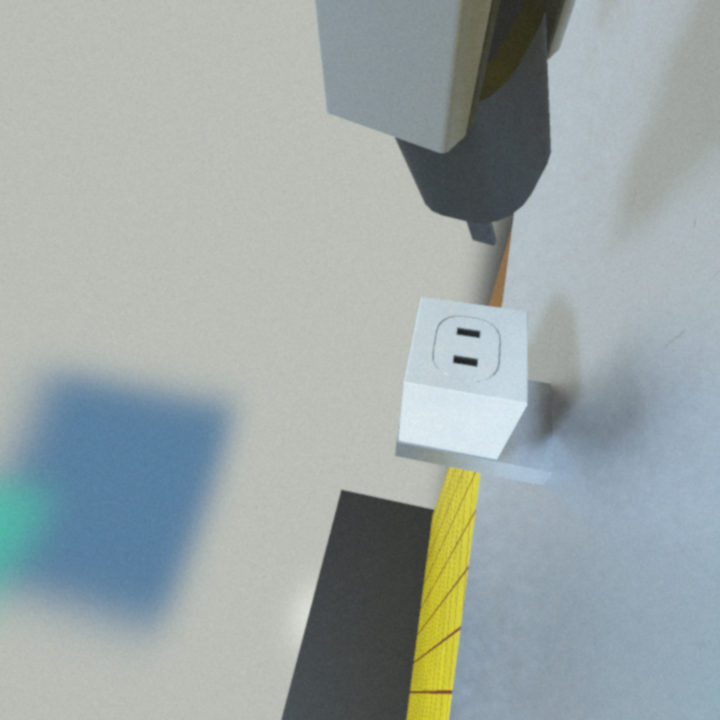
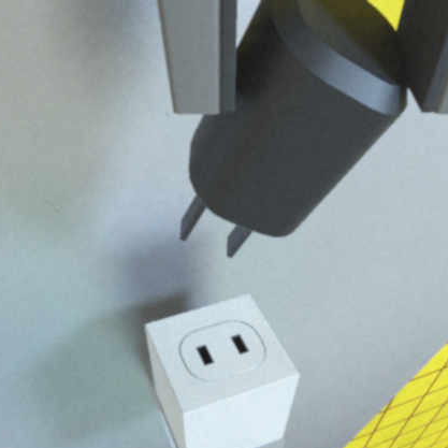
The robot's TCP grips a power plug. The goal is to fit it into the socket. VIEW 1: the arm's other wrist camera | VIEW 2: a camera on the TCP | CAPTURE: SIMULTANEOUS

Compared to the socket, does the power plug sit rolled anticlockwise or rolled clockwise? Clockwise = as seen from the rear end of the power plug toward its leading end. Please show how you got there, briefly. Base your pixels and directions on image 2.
Across its leading end, its midline runs from (179, 230) to (231, 249)
Matched to the socket, that would run from (181, 239) to (229, 240)
So it's rolled about 22° clockwise
Final answer: Clockwise

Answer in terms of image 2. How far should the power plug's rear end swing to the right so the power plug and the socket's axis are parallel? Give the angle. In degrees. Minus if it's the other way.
-26

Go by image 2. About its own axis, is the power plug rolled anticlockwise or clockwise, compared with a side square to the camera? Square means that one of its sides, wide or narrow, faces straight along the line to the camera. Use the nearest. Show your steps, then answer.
Across its leading end, its midline runs from (179, 230) to (231, 249)
Square to the camera, that would run from (182, 222) to (229, 257)
So it's rolled about 23° anticlockwise
Final answer: Anticlockwise

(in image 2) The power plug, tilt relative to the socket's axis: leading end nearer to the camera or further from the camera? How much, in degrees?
10° further

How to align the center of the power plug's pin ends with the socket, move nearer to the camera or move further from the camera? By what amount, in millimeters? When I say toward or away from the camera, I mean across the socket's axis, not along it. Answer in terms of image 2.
3.0 mm further

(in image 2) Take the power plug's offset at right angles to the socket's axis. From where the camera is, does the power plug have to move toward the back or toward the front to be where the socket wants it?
back
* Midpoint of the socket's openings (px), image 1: (467, 346)
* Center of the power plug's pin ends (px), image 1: (495, 221)
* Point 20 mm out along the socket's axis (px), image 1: (477, 307)
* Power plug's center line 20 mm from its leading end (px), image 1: (483, 171)
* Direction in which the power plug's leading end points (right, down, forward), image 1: [0.41, 0.30, 0.86]
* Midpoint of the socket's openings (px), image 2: (222, 349)
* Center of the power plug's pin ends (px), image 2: (206, 240)
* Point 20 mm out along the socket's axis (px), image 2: (223, 308)
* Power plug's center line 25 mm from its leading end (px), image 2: (257, 165)
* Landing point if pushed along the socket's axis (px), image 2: (207, 356)
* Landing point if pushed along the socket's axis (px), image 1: (466, 333)

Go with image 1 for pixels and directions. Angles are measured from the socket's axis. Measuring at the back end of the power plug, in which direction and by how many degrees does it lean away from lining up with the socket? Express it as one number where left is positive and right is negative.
+16°
